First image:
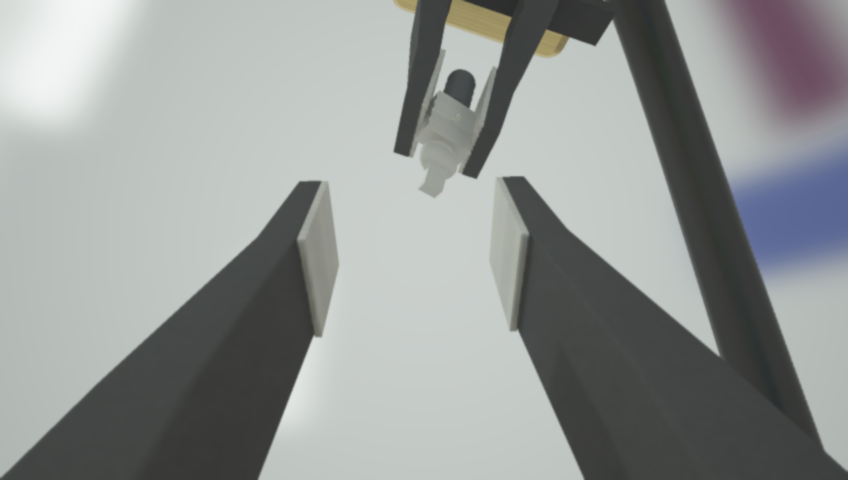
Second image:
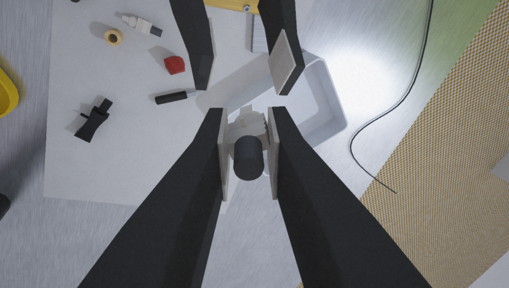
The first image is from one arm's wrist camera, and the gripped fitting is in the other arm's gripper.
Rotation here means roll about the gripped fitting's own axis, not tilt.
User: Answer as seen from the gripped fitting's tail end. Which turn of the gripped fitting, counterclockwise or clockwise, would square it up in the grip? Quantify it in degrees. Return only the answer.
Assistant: 18 degrees clockwise

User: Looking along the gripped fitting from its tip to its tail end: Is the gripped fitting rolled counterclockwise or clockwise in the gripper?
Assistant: clockwise

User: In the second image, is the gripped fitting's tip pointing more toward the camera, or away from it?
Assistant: away
